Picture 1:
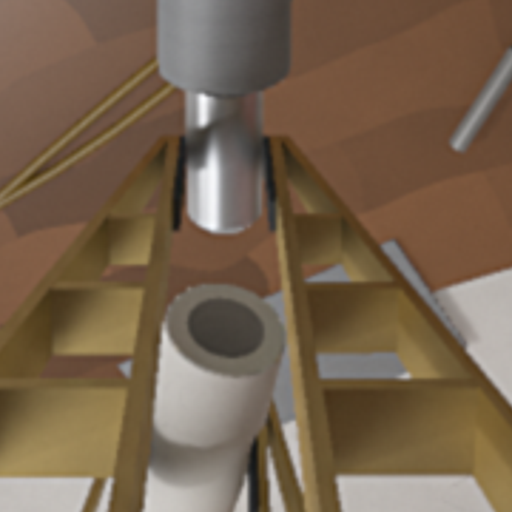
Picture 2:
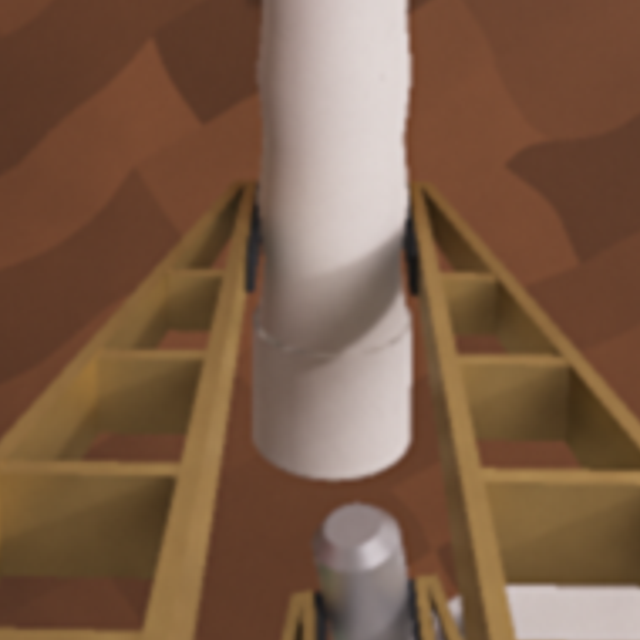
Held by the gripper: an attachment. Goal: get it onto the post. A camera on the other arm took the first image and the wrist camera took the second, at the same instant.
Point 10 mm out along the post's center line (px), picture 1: (224, 277)
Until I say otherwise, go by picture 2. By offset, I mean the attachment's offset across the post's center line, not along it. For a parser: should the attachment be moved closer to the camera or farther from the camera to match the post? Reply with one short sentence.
It should be moved farther from the camera.
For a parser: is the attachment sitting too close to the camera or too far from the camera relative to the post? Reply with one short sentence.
It is too close to the camera.
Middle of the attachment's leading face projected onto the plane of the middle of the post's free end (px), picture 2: (352, 544)
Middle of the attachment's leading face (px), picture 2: (330, 434)
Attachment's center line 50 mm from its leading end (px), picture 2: (333, 30)
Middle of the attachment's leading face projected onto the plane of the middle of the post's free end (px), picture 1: (226, 231)
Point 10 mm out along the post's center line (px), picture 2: (340, 460)
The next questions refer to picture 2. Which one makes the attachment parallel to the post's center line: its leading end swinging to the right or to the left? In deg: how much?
Right, 10 degrees
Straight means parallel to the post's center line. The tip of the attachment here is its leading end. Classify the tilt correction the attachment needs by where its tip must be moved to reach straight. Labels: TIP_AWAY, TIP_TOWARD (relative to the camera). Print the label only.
TIP_AWAY
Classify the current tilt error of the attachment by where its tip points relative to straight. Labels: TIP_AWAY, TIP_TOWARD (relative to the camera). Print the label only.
TIP_TOWARD
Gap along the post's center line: 16.5 mm
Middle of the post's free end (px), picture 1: (224, 220)
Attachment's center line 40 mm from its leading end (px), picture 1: (185, 505)
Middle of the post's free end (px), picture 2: (353, 525)
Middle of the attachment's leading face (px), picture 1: (226, 326)
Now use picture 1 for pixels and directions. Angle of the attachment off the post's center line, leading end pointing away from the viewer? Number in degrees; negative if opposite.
-7
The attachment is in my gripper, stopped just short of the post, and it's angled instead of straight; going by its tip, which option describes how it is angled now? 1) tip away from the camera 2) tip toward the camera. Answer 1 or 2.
2
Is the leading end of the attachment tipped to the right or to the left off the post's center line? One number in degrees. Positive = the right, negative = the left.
10
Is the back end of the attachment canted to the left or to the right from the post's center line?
Left
